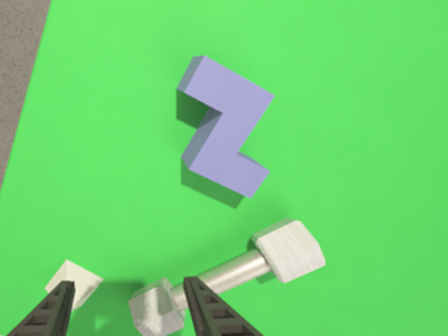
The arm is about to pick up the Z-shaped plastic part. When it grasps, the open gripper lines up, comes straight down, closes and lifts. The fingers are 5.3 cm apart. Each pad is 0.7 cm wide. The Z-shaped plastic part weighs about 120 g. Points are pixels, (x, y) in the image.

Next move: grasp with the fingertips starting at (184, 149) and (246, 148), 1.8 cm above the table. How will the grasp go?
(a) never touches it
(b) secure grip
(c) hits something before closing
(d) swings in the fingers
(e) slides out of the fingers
b
